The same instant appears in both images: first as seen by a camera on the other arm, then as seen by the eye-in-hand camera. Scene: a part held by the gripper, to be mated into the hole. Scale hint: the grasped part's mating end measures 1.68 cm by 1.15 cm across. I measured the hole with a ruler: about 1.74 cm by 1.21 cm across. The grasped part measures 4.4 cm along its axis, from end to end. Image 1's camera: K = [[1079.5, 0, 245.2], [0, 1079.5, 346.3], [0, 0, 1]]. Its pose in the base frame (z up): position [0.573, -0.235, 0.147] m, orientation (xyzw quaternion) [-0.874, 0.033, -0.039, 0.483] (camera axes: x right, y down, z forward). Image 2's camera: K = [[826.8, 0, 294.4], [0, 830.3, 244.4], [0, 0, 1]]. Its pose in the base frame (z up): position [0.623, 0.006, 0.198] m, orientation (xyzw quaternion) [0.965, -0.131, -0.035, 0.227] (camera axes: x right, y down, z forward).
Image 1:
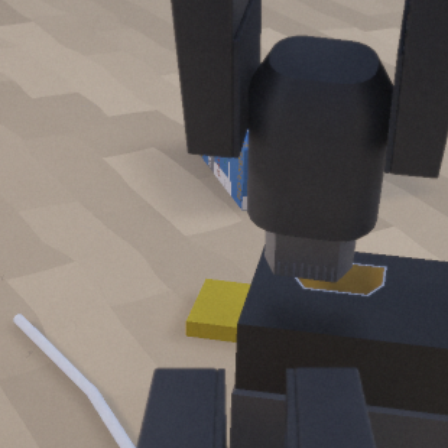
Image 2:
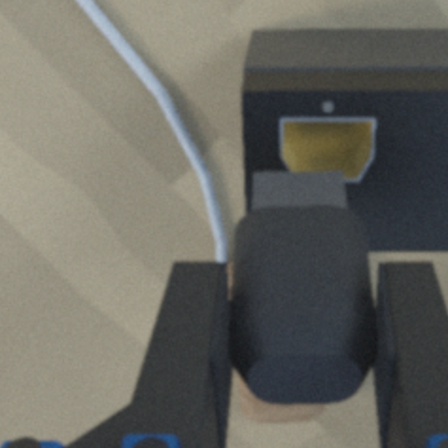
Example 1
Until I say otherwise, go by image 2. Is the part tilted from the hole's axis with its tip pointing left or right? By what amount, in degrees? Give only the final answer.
left, 1 degree
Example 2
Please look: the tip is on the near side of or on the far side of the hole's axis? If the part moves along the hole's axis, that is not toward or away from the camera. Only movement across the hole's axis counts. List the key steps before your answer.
Image 2: tip at (298, 194), hole at (327, 150)
Image 1: tip at (308, 258), hole at (338, 276)
Let g be the gap along the axis, d the offset away from image 2's camera, and s the offset to the right in image 2
s ≈ -5.9 mm
In image 2 it looks 7.9 mm out along the axis: 0.34 g + 0.94 d + 0.05 s = 7.9
In image 1 it looks 3.0 mm out along the axis: 0.88 g - 0.47 d - 0.01 s = 3.0
Solving: g = 6.7 mm, d = 6.3 mm
Answer: far side
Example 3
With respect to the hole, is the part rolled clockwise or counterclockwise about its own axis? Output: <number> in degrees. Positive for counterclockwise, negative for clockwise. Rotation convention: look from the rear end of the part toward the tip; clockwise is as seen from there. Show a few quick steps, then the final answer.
Across its tip, its midline runs from (254, 195) to (342, 194)
Matched to the hole, that would run from (254, 195) to (342, 194)
So it's rolled about 0°
Answer: 0
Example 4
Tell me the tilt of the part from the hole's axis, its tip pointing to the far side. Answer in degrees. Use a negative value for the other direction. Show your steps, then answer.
If it were straight, the part would be seen about 23° from end-on
It's seen about 40° from end-on
Its rear end leans 40 - 23 = 17° to the far side, so its tip points to the near side
Answer: -17
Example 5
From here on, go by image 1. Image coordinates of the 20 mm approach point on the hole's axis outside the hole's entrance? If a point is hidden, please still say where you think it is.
(347, 183)
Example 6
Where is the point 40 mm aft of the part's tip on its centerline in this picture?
(322, 82)
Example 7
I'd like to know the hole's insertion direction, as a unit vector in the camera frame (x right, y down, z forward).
[-0.04, 0.85, 0.53]
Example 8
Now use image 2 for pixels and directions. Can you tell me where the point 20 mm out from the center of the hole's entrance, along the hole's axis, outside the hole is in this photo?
(330, 190)
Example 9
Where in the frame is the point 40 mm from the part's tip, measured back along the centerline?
(303, 358)
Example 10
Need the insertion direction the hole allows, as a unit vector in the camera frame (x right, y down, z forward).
[0.01, -0.45, 0.89]
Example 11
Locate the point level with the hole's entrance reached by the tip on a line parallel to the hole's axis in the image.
(298, 181)
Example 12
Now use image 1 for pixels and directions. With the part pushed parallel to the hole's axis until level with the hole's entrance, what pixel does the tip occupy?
(306, 289)
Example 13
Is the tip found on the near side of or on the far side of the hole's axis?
near side
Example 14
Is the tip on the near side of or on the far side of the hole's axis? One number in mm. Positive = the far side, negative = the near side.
-6.1
